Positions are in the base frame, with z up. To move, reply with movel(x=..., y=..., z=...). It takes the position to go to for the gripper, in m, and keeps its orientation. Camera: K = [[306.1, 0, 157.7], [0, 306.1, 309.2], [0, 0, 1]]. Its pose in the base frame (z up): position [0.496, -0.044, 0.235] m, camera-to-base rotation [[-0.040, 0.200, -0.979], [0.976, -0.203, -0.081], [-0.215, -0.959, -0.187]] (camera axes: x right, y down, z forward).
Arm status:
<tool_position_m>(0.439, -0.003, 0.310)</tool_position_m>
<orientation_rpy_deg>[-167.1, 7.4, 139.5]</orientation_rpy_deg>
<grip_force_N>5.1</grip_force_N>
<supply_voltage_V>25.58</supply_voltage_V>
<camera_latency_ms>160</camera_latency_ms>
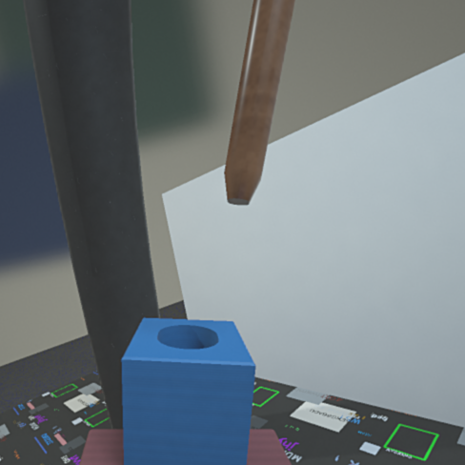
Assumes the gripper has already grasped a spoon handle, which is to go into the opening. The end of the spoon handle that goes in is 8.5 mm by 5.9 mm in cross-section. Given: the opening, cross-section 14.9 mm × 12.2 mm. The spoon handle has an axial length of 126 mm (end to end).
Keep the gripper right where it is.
movel(x=0.439, y=-0.003, z=0.310)
